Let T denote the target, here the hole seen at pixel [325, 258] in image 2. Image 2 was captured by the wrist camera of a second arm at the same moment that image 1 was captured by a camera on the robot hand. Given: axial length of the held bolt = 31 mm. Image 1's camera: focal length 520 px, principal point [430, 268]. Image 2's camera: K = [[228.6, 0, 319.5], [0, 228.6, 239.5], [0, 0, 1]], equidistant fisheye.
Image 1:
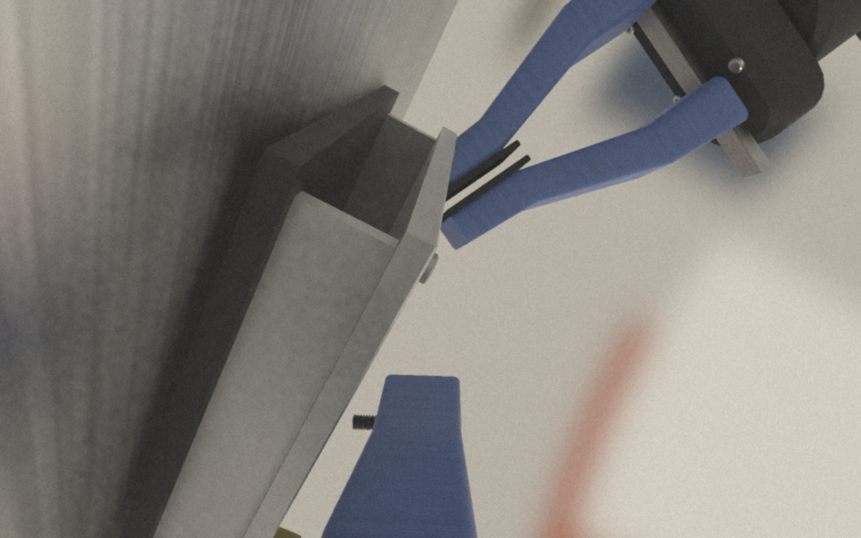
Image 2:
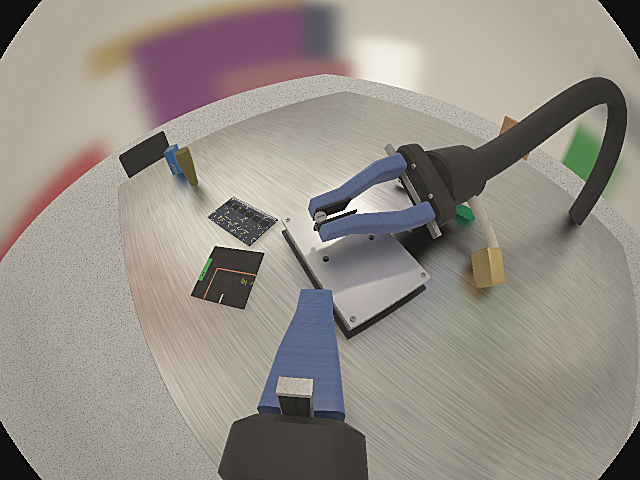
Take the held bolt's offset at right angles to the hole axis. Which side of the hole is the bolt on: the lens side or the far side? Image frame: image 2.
the far side
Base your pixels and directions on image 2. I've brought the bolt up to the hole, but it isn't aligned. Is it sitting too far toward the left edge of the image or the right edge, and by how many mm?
The left edge, 8.0 mm
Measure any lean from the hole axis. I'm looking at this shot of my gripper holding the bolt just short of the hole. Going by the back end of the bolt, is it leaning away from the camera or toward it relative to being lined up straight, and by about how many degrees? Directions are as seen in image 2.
Toward the camera, 25°
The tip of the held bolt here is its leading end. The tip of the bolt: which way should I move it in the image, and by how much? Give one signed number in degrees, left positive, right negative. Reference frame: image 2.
-10°
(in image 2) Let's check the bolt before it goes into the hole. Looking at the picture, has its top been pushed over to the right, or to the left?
Right
